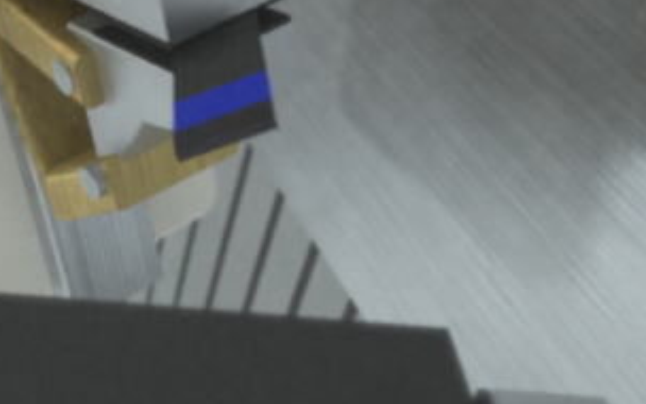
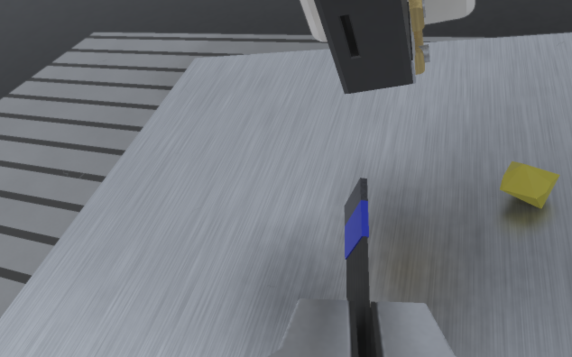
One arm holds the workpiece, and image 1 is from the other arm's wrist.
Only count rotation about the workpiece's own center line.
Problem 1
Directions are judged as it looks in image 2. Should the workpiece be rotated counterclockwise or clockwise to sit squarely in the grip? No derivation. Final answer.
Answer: counterclockwise

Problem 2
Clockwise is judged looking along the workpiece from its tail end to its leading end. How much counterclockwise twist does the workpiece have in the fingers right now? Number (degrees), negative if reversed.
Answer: -11
